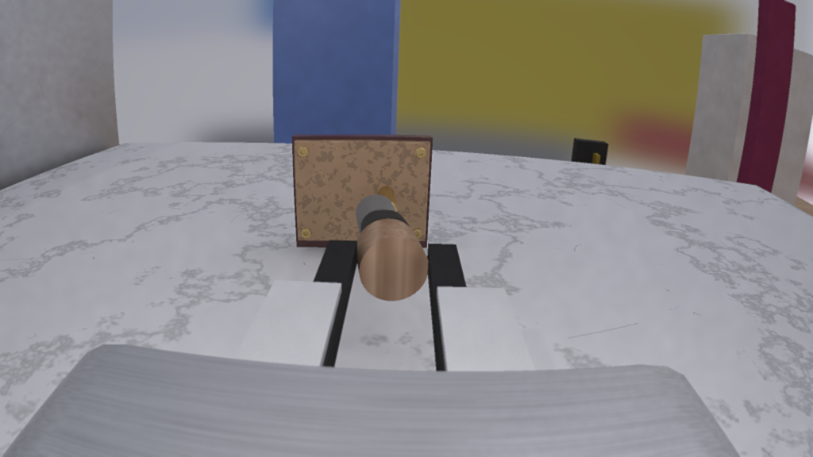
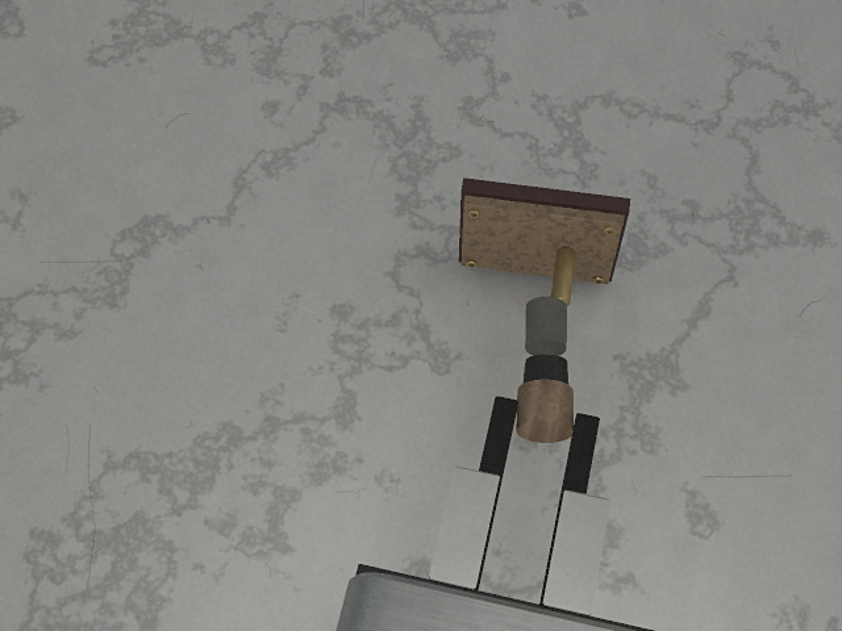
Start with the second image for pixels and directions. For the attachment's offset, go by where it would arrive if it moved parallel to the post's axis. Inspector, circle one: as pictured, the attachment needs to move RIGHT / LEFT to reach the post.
Right
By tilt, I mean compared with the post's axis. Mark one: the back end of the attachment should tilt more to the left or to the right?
left
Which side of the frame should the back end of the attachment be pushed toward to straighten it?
Left
